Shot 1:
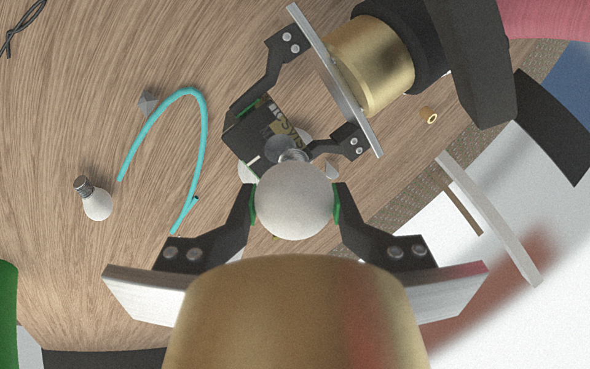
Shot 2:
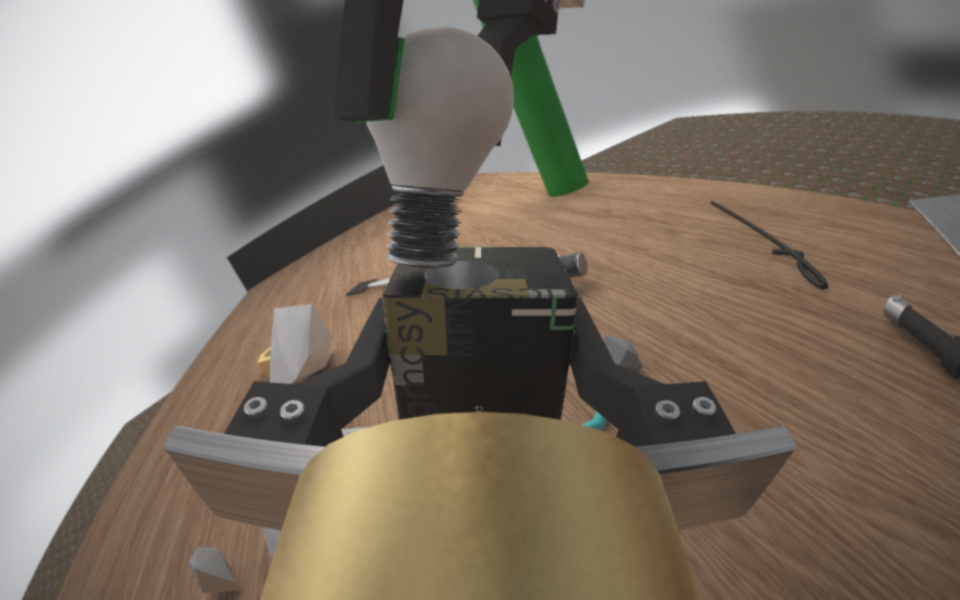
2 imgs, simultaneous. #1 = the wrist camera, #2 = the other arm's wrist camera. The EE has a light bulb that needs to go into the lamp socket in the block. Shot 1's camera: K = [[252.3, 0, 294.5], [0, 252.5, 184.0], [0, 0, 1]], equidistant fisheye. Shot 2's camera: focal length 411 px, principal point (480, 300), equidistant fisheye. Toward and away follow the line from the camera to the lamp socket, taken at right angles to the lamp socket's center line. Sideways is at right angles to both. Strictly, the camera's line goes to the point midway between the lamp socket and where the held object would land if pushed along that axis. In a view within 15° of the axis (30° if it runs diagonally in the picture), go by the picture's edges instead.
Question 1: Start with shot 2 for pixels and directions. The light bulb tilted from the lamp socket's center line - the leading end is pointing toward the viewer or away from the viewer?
Toward

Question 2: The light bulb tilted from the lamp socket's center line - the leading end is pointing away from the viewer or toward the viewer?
Toward

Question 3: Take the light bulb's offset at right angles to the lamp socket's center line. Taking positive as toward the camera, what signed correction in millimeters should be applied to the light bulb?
-1.1 mm

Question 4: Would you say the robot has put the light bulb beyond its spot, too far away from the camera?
No
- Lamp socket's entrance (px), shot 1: (280, 149)
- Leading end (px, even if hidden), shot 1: (293, 161)
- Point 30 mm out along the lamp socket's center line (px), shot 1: (290, 174)
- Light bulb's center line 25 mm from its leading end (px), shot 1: (294, 185)
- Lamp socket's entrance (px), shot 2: (461, 273)
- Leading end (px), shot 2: (421, 260)
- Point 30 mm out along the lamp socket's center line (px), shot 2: (459, 146)
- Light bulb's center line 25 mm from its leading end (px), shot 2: (432, 151)
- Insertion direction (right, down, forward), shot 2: [0.00, 0.90, 0.44]
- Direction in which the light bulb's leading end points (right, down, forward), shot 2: [-0.11, 0.95, 0.28]
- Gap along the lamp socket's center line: 4.3 mm
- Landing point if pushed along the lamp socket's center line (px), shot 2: (422, 277)
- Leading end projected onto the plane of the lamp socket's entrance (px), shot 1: (292, 158)

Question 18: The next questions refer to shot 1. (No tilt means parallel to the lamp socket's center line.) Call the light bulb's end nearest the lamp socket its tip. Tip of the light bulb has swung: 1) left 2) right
2

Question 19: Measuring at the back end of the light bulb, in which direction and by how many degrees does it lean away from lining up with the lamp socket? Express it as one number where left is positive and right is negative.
+11°

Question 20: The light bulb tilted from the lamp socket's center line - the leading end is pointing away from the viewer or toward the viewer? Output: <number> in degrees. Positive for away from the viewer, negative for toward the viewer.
4

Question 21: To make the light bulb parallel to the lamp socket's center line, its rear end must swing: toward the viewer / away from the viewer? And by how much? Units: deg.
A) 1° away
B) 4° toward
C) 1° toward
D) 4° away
D
